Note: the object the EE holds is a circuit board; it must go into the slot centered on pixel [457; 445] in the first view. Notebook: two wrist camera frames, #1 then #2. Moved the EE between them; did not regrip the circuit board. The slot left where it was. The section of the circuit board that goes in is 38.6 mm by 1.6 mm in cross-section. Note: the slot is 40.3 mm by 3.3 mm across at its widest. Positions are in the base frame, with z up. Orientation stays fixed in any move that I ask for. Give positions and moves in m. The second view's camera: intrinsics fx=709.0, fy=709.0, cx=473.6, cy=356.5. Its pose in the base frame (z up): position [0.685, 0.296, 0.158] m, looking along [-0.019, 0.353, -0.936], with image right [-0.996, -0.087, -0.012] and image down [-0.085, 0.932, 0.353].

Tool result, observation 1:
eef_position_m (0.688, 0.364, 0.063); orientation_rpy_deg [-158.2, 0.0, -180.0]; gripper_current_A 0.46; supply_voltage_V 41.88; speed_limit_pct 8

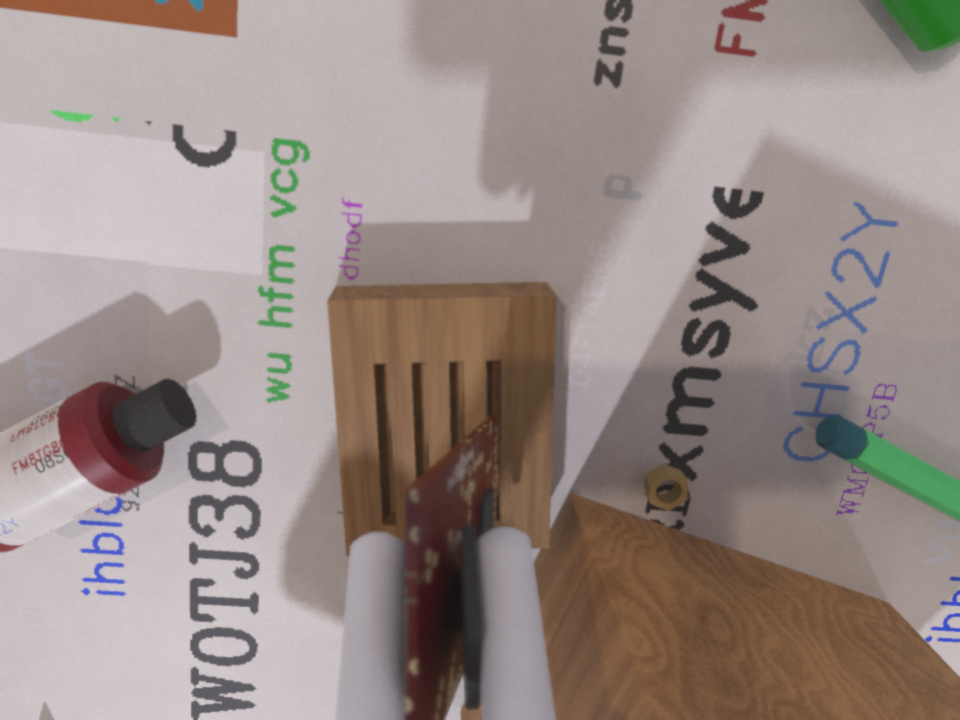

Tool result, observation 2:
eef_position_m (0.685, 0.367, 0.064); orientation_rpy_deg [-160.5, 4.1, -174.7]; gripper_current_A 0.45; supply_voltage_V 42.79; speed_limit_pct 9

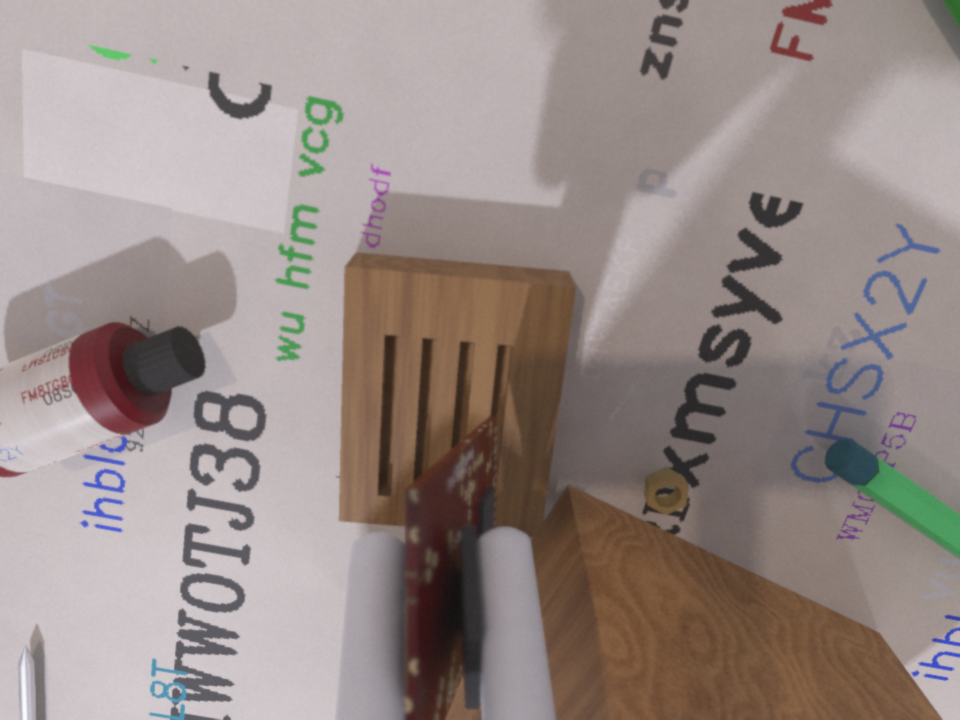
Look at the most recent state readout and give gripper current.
0.45 A
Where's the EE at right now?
(0.685, 0.367, 0.064)
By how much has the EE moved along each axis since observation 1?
(-0.003, 0.003, 0.001)
